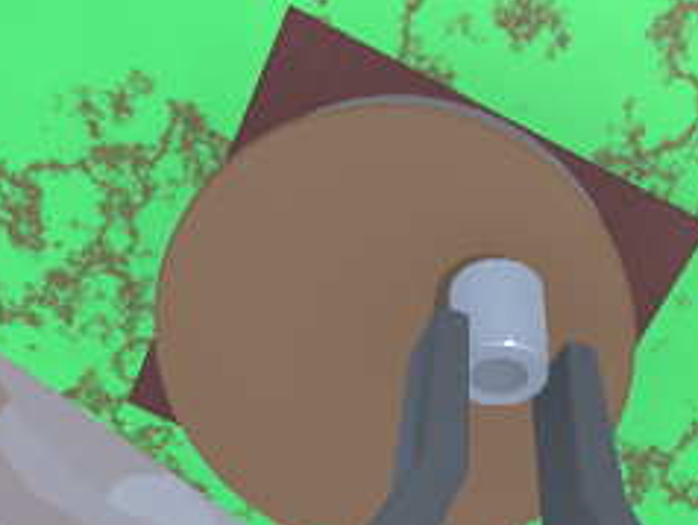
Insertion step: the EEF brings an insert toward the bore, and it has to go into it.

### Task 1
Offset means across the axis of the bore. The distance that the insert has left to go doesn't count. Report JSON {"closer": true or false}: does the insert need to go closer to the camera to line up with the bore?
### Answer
{"closer": false}
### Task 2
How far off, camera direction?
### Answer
4.6 mm too close to the camera.
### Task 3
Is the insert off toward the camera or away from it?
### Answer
toward
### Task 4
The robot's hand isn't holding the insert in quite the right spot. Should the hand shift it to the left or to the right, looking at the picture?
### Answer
It should shift it to the left.
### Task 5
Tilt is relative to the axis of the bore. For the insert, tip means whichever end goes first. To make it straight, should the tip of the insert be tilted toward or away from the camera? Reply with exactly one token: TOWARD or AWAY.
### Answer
AWAY
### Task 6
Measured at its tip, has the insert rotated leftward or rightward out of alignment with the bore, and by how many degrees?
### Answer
Leftward, 3°
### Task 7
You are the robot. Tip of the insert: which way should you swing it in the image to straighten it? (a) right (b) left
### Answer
a
